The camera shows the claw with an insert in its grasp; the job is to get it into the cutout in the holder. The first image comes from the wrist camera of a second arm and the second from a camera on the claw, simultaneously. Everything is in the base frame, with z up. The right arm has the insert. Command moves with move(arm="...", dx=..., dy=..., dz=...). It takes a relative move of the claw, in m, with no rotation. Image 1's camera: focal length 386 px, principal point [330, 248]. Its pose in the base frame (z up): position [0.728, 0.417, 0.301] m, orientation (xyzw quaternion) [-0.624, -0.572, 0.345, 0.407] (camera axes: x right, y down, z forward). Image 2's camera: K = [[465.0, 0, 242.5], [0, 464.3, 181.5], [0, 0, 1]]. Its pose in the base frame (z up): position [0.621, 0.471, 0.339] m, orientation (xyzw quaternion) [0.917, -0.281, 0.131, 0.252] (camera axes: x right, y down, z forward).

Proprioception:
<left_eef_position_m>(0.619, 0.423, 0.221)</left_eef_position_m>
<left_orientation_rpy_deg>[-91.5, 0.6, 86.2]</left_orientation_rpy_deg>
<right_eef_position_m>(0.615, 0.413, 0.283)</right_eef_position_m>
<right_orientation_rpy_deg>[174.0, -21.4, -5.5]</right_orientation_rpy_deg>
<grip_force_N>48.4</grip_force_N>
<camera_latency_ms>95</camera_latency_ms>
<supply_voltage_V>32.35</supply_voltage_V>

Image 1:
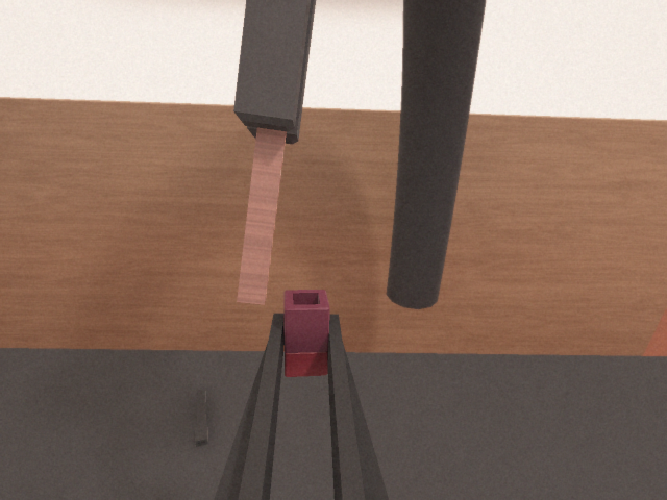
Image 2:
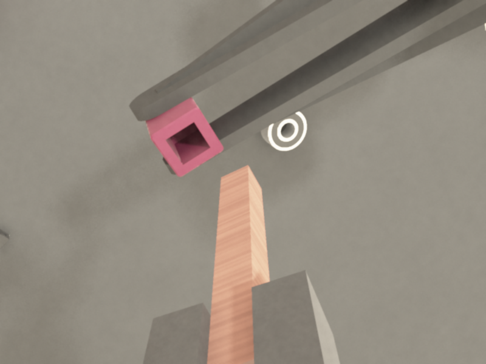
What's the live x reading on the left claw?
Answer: 0.619
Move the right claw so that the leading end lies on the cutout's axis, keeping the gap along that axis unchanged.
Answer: move(arm="right", dx=-0.006, dy=0.016, dz=-0.001)
